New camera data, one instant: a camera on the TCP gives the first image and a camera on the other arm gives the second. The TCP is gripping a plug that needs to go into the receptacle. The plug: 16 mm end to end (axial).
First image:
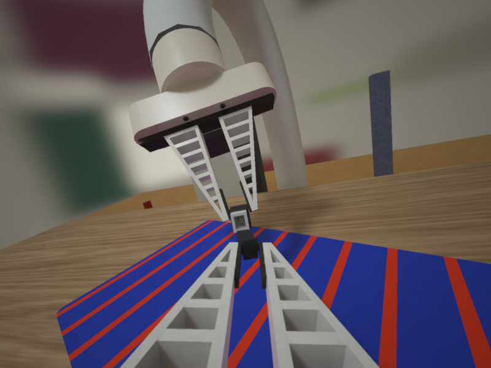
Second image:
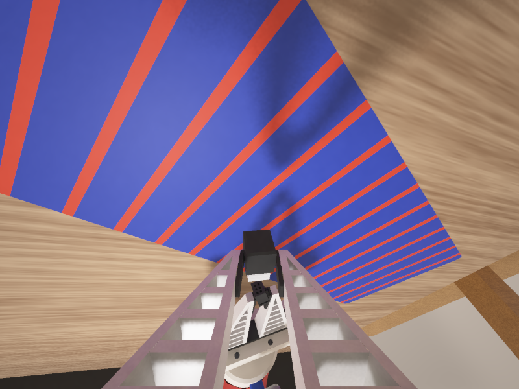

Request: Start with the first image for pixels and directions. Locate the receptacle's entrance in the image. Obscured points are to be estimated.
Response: (239, 222)
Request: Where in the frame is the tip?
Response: (242, 237)
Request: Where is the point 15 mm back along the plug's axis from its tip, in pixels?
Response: (250, 249)
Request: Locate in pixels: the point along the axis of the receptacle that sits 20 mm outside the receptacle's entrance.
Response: (238, 231)
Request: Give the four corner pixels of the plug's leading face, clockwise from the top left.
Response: (236, 230), (248, 229), (248, 243), (237, 245)
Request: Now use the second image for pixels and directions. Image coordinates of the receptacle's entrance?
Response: (256, 269)
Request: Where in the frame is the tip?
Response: (257, 288)
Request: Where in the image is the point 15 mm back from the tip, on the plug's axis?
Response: (262, 296)
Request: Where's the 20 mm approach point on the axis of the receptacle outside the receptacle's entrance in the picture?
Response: (255, 289)
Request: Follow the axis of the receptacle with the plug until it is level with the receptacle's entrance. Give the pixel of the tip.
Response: (259, 264)
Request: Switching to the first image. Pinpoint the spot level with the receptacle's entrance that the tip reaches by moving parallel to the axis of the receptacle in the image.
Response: (243, 225)
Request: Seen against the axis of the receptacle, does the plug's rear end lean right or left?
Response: Right
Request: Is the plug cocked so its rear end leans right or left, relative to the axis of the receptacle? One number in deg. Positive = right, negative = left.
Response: 17
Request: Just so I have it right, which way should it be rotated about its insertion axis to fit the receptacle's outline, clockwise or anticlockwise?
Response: Anticlockwise
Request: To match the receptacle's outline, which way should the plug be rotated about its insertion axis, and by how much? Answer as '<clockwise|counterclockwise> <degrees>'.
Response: counterclockwise 9
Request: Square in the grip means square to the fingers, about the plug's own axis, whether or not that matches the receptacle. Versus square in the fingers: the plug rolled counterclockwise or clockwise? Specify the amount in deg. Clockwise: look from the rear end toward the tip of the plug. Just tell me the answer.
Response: Counterclockwise, 1 degree
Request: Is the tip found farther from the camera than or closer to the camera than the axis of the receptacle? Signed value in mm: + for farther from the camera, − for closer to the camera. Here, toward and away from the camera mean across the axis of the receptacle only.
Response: 2.3
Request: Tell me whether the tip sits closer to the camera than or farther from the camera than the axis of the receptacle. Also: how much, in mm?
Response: Farther, 2.3 mm
